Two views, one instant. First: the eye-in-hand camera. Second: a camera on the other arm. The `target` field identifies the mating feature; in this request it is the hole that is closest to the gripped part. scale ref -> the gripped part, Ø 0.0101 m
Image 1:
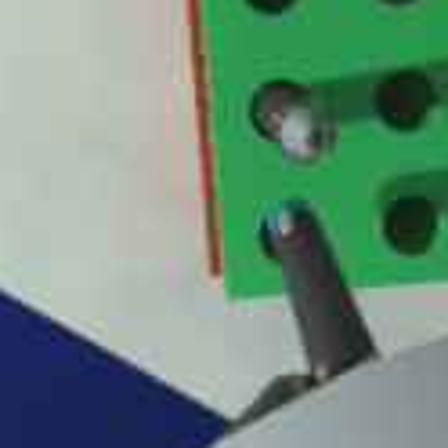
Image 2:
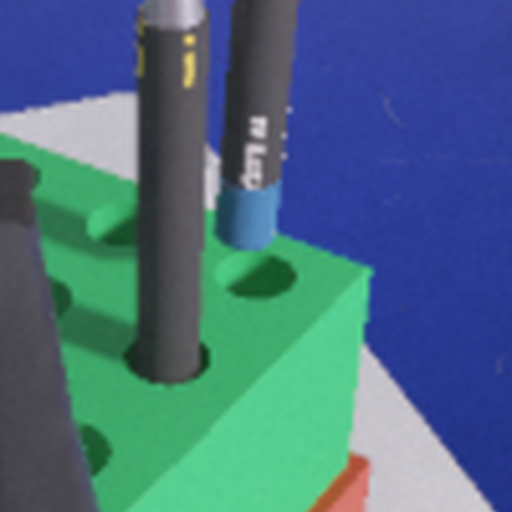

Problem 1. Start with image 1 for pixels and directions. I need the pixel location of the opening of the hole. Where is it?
x=290, y=236
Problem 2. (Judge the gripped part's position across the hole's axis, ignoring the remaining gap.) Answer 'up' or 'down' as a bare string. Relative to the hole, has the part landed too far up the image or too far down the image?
up
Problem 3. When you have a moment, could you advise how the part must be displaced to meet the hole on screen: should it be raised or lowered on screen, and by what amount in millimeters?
Lowered, 5 mm
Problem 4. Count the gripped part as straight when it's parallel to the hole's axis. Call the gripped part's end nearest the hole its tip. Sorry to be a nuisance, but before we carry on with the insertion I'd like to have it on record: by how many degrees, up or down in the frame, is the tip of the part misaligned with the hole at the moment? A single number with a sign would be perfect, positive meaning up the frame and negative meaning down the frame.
+5.3°
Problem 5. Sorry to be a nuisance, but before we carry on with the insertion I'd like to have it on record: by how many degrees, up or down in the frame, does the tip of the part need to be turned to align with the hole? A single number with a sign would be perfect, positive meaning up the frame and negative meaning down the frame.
-5.3°
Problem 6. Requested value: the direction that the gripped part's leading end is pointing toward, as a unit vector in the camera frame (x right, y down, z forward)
[-0.04, -0.23, 0.97]
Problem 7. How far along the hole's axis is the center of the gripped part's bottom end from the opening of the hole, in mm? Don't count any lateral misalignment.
10 mm
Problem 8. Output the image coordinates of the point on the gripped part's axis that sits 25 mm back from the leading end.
x=303, y=251
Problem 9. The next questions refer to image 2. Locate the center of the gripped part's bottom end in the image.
x=243, y=239
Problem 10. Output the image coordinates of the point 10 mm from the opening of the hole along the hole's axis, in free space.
x=259, y=226
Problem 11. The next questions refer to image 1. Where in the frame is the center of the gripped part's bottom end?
x=292, y=219
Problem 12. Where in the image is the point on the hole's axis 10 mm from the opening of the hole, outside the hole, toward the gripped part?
x=294, y=243
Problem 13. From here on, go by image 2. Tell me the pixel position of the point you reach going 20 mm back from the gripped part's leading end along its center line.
x=253, y=129
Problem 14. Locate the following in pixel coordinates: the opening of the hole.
x=256, y=275
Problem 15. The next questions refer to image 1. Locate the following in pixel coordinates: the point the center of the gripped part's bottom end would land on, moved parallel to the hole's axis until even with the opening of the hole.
x=288, y=212
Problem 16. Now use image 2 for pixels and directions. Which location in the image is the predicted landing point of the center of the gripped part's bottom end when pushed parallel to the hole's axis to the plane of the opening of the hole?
x=240, y=289
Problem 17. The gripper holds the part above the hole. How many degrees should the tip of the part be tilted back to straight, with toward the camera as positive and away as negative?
-4.7°
